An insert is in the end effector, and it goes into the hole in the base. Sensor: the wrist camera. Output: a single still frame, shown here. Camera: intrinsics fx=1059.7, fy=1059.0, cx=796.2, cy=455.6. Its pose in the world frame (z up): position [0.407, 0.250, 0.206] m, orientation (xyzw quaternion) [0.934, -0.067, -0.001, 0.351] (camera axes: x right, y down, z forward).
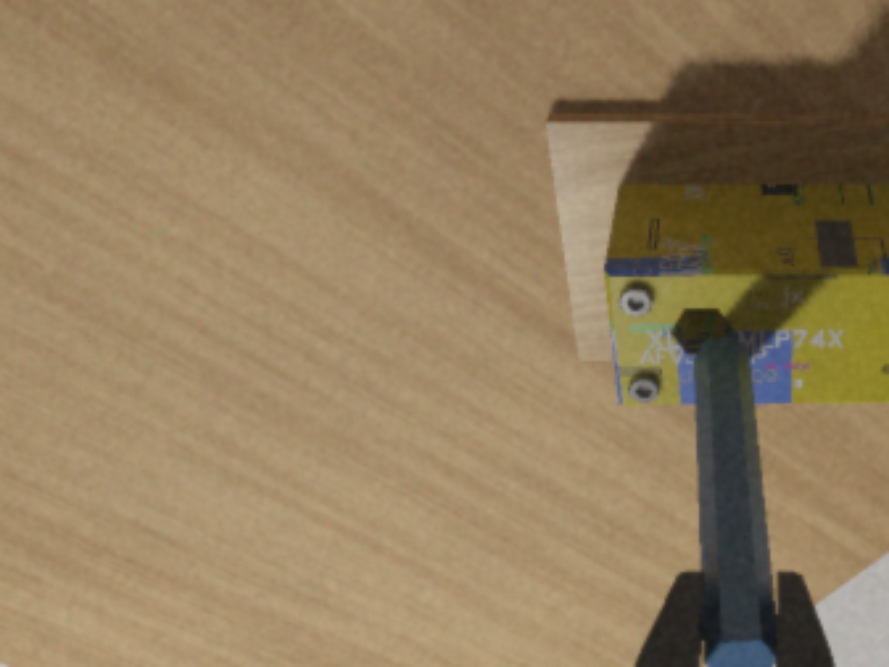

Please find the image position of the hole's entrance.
(702, 332)
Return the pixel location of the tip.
(721, 357)
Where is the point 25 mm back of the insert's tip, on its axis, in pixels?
(727, 440)
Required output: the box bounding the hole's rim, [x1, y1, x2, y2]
[672, 308, 732, 354]
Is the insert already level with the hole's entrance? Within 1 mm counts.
yes
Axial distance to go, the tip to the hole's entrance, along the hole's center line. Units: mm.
0.4 mm
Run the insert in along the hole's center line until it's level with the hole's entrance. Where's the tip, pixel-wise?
(721, 356)
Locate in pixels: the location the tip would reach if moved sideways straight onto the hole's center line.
(702, 333)
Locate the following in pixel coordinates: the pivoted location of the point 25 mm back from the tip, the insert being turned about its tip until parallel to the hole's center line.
(720, 441)
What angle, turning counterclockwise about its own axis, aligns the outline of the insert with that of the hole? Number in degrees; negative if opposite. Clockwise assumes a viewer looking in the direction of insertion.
0
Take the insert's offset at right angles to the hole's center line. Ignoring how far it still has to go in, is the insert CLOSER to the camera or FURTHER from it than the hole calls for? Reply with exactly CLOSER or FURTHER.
FURTHER
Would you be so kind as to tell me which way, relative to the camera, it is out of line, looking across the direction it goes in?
Away from the camera
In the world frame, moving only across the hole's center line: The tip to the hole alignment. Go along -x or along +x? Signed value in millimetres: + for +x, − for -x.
-2.7
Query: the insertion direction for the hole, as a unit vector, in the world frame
[0.00, 0.00, -1.00]
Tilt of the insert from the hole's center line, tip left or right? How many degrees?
3° left
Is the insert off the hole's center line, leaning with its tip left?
yes
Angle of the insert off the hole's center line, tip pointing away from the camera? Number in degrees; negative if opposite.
0
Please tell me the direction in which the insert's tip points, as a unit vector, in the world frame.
[-0.05, 0.00, -1.00]
